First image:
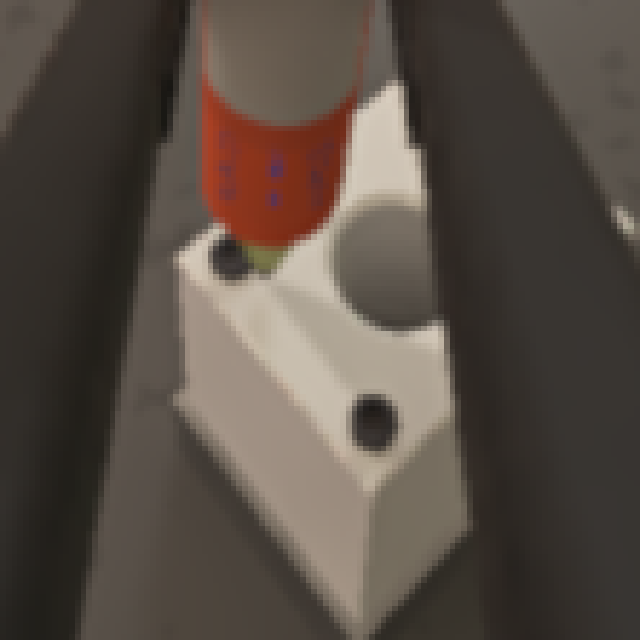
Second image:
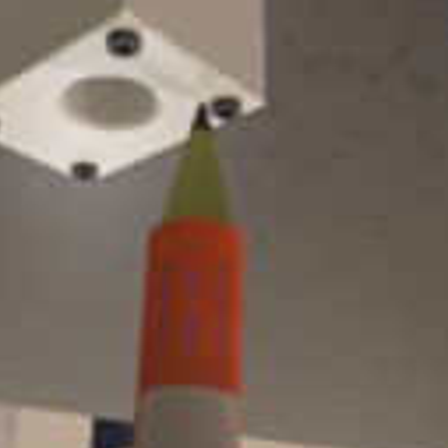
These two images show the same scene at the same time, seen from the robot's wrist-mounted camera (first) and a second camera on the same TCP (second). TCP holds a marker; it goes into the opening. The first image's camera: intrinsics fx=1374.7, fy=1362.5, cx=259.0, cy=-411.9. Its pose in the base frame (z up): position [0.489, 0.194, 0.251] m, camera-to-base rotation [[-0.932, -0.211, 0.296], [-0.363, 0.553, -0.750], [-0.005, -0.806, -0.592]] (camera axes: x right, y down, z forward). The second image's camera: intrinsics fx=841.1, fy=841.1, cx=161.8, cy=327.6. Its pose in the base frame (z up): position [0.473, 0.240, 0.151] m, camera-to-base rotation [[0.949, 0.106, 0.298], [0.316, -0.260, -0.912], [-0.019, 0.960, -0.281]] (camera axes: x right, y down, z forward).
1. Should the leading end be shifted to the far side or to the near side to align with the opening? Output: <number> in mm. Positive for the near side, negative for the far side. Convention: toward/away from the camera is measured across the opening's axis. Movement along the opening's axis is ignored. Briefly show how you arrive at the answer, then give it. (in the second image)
The second image: leading end at (202, 105), opening at (109, 105)
The first image: leading end at (265, 272), opening at (398, 261)
Let g be the gap along the axis, d the offset away from the second image's camera, and s the offset to the right in the second image
s ≈ 18.2 mm
In the second image it looks -1.0 mm out along the axis: 0.86 g + 0.51 d - 0.03 s = -1.0
In the first image it looks -4.3 mm out along the axis: 0.47 g + 0.88 d - 0.1 s = -4.3
Solving: g = 1.7 mm, d = -3.7 mm
Answer: -3.7
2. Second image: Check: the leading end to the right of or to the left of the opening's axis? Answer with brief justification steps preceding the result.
Leading end at (202, 105), opening at (109, 105)
Gap along the axis ≈ 1.8 mm
Pushed straight in, it lands at (202, 97)
Its miss has a component of 92.7 px right
Scale that way ≈ 5.09 px/mm
Offset = 92.7 / 5.09 = 18.2 mm
Answer: Right
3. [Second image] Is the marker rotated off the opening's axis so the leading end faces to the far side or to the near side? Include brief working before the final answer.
If it were straight, the marker would be seen about 59° from end-on
It's seen about 53° from end-on
Its rear end leans 59 - 53 = 6° to the near side, so its leading end points to the far side
Answer: Far side
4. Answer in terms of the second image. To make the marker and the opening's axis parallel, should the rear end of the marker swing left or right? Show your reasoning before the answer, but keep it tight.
Leading end at (202, 105)
50 mm back along its center line: (190, 346)
If it were straight, that would be at (200, 355)
The difference has a component of 11.6 px left
At about 5.73 px/mm, that's 11.6 / 5.73 = 2.0 mm
Its rear end leans asin(2.0 / 50) = 2° that way, so its leading end points right
Answer: Right
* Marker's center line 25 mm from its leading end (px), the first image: (271, 191)
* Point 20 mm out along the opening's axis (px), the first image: (406, 182)
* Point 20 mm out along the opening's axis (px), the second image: (105, 197)
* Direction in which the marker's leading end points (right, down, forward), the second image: [0.06, -0.93, 0.37]
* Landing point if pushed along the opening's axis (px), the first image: (265, 279)
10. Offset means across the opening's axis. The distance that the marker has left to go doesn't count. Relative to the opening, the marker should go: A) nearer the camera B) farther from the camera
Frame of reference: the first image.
B
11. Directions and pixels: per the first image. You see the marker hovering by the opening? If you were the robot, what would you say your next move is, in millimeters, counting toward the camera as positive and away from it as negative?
-4.1 mm
